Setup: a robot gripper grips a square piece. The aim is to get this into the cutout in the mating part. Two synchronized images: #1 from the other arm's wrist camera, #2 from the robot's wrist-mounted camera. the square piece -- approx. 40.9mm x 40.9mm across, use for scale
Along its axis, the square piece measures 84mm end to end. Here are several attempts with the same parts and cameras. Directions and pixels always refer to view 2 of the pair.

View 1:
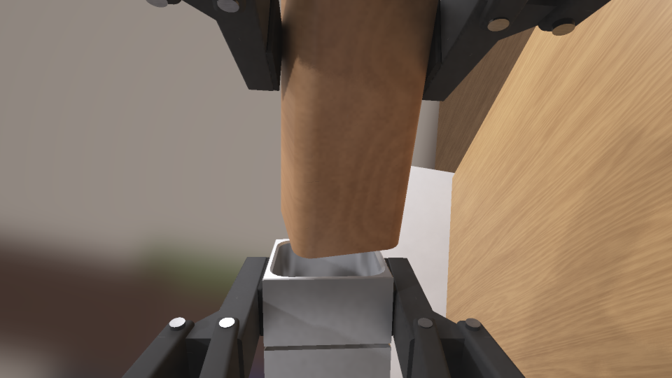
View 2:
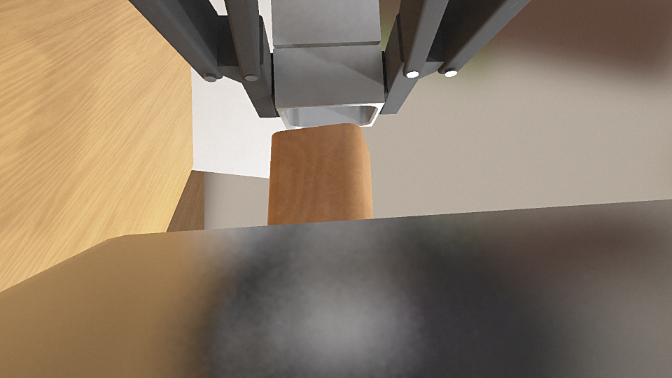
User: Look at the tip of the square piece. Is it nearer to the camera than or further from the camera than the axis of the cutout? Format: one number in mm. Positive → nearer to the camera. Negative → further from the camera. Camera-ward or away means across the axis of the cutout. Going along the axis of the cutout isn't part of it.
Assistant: 3.5

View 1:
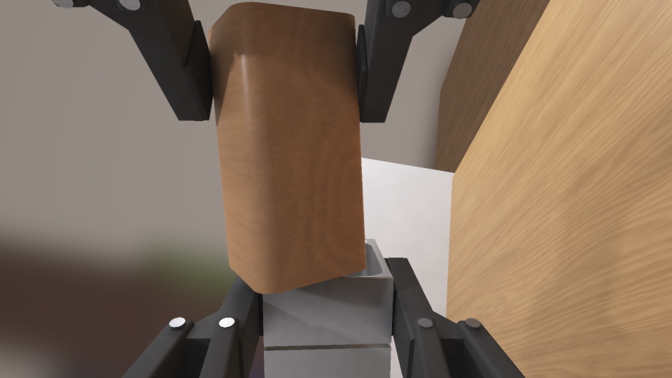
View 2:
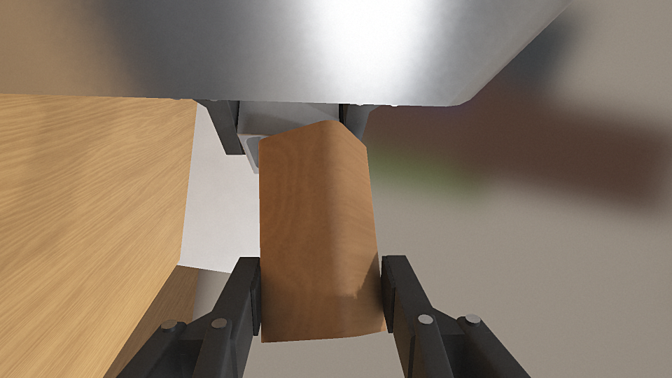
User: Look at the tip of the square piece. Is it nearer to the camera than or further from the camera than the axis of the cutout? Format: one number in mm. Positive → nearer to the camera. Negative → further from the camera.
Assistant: 19.0

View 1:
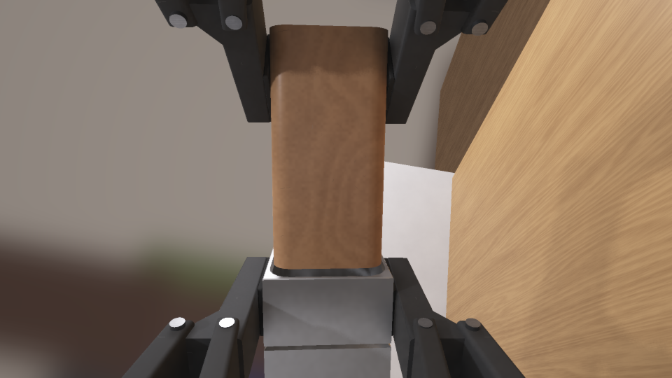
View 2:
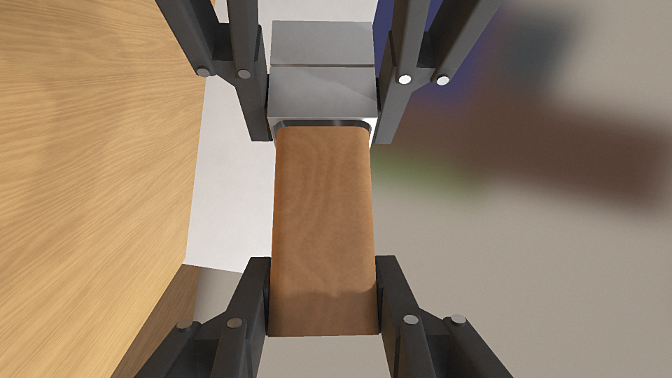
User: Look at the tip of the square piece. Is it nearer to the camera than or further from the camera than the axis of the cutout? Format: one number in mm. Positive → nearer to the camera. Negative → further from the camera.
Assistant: 0.0

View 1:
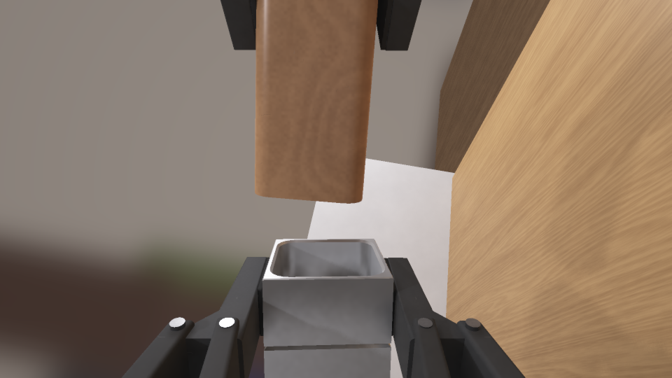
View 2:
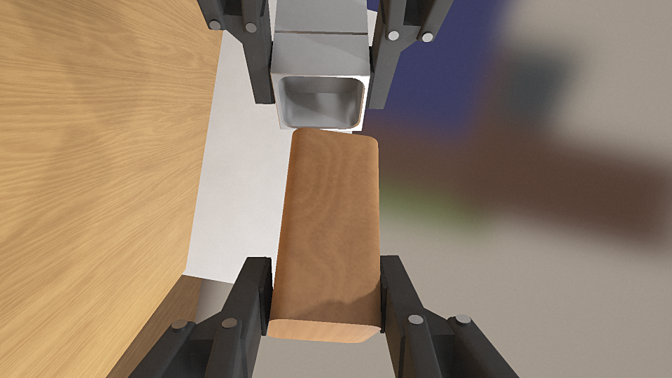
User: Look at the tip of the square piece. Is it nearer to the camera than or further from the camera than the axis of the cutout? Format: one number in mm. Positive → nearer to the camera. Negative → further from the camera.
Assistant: -4.0

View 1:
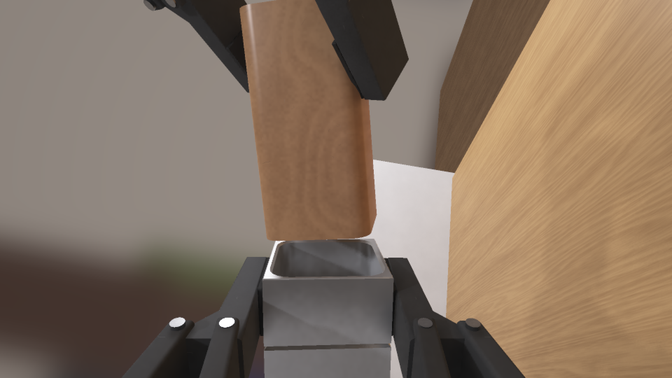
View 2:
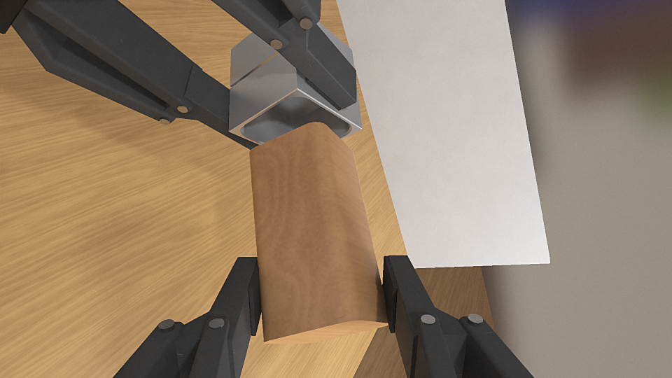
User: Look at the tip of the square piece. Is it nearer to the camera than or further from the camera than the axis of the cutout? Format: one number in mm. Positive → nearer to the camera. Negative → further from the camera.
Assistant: -1.9

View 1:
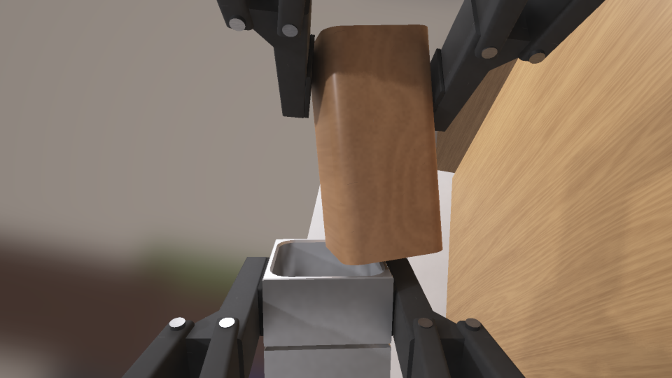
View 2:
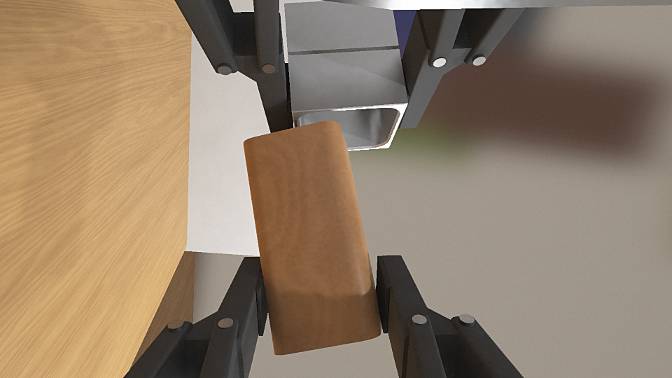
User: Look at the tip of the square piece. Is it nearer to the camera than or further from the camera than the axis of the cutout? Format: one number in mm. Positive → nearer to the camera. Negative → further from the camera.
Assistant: 0.4
